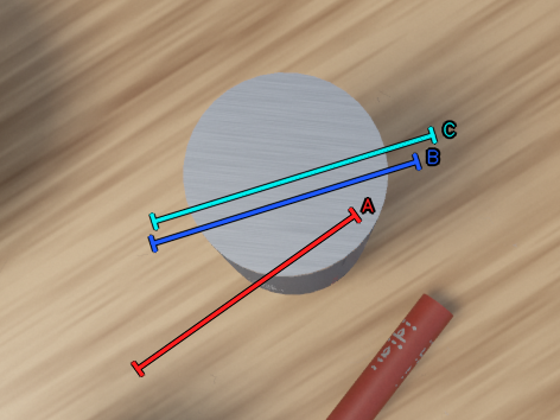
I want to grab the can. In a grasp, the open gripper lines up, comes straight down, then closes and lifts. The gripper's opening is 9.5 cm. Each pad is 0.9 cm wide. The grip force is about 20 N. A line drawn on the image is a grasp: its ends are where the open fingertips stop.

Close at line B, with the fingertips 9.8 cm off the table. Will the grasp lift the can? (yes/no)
yes
